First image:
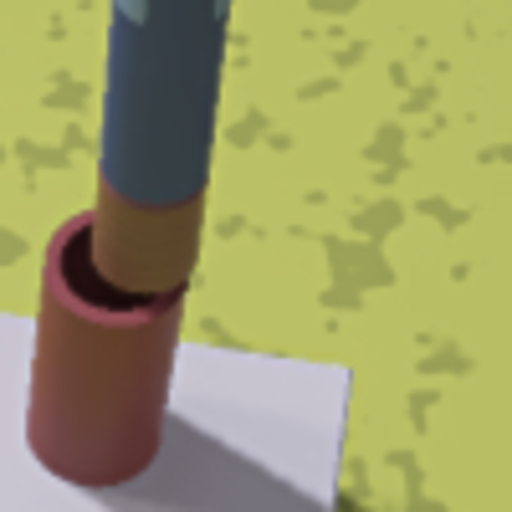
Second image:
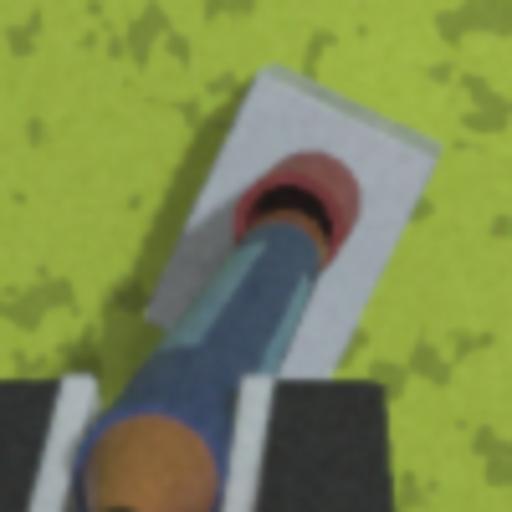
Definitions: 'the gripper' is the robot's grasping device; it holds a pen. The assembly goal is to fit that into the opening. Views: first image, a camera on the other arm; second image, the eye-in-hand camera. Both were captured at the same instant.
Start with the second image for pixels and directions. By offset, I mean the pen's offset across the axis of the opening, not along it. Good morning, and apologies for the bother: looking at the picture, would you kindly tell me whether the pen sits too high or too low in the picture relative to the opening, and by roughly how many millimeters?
Too low, by 2.4 mm

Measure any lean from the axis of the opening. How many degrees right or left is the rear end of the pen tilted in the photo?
2° right.

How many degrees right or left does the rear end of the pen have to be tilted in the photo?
2° left.
